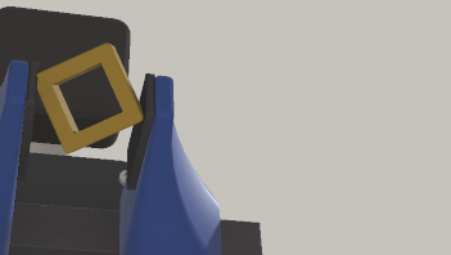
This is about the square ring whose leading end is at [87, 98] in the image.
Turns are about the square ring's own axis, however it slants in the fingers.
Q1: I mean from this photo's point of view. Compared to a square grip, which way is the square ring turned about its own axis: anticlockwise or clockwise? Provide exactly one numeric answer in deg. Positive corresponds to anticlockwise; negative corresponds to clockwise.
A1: 30
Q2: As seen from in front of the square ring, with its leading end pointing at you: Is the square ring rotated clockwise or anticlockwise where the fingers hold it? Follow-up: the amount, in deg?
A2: 30° anticlockwise
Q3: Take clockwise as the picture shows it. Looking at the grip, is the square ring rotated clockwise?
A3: No
